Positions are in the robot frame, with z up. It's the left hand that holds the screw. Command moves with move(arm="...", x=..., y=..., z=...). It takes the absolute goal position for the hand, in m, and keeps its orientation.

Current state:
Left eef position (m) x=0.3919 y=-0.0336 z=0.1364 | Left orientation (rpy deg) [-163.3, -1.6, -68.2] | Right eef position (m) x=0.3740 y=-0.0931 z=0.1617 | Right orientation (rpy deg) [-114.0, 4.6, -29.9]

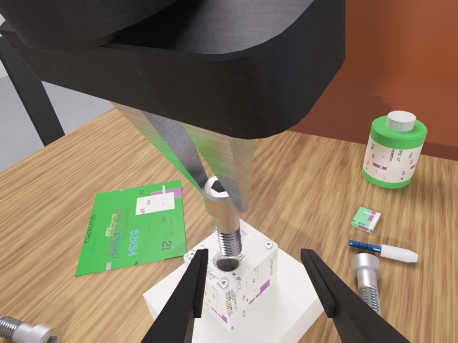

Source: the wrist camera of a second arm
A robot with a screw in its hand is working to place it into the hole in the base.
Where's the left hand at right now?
x=0.3919 y=-0.0336 z=0.1364
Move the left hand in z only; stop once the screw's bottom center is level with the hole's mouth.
move(arm="left", x=0.3919, y=-0.0336, z=0.1286)
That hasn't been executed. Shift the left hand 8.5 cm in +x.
move(arm="left", x=0.4769, y=-0.0336, z=0.1364)
